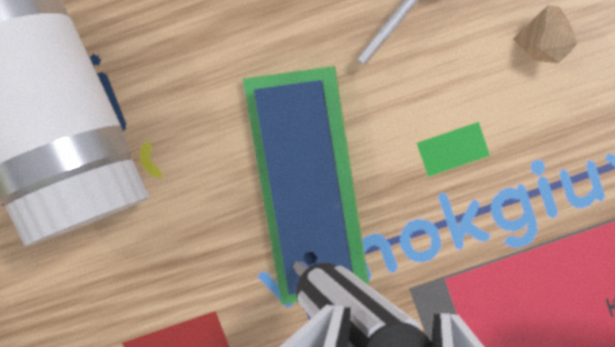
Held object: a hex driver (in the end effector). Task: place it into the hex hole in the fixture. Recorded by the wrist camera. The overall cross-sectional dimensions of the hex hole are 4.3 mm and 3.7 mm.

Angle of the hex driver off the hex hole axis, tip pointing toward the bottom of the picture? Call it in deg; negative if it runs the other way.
-1
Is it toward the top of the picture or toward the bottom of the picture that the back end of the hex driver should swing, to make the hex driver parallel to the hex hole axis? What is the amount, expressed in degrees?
Up, 1 degree
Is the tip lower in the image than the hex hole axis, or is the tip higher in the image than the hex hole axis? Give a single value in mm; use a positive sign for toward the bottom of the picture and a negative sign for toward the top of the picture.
2
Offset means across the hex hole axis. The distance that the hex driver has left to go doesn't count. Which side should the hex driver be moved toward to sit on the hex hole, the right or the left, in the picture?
right
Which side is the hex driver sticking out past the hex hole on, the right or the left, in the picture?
left
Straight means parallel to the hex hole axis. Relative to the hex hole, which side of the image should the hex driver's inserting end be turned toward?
Right
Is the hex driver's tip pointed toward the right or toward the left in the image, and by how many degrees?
Toward the left, 19°
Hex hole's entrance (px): (310, 258)
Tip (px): (298, 266)
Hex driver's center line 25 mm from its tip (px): (316, 283)
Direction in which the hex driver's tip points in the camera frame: [-0.37, -0.14, 0.92]
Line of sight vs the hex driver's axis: 15 degrees
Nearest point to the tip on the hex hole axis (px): (309, 259)
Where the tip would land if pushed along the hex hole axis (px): (300, 264)
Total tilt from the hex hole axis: 19 degrees
